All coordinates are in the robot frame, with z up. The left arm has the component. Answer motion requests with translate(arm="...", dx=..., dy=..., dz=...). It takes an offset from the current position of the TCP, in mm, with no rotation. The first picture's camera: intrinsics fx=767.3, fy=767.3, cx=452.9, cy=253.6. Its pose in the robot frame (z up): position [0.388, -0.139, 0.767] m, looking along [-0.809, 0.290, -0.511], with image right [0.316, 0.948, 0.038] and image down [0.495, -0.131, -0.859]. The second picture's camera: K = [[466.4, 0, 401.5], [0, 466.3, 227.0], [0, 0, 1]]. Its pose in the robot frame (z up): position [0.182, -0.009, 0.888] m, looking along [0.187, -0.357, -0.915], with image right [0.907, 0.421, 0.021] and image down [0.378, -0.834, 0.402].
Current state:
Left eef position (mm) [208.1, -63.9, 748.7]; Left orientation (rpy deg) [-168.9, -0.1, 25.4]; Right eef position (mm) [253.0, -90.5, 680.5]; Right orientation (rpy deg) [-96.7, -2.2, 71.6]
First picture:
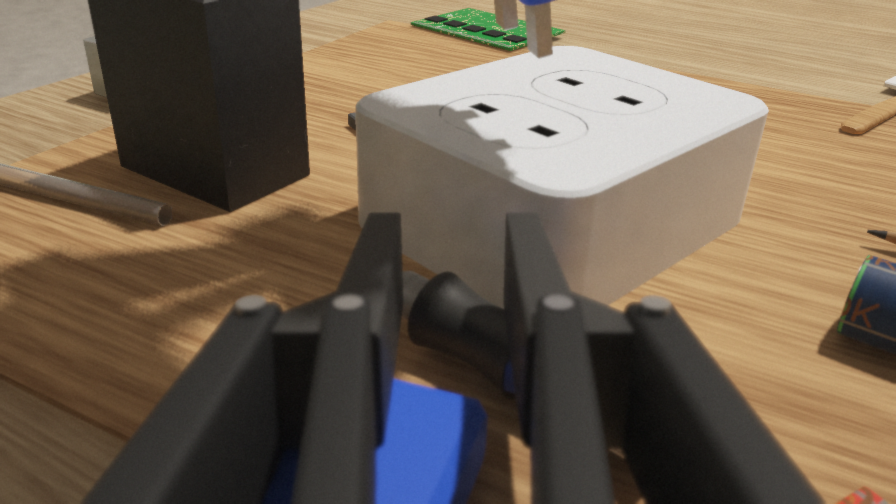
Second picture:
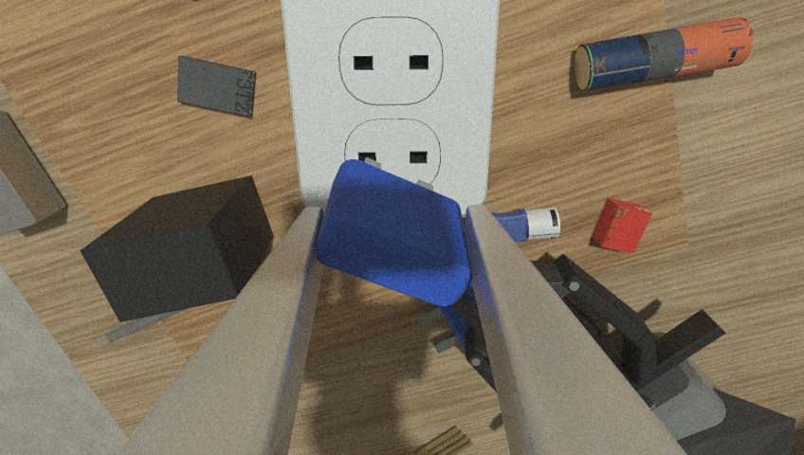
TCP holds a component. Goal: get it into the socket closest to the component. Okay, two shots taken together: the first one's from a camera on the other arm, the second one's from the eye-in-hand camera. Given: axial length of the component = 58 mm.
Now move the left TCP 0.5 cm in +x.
translate(arm="left", dx=5.0, dy=0.0, dz=0.0)
